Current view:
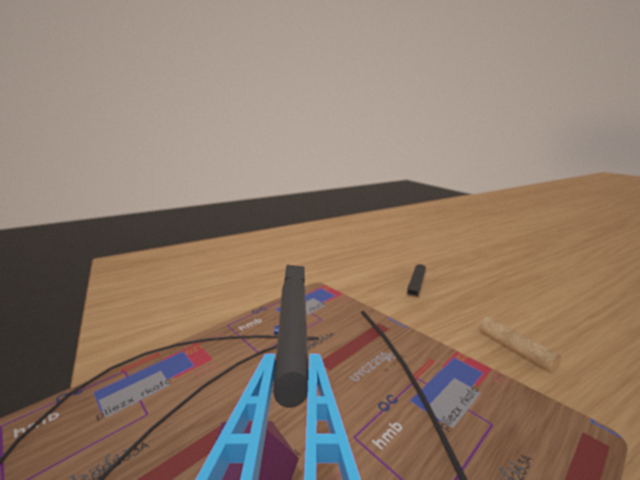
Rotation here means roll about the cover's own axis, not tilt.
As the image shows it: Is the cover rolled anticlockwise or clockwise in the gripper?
Clockwise
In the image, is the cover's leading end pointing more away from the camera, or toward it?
Away
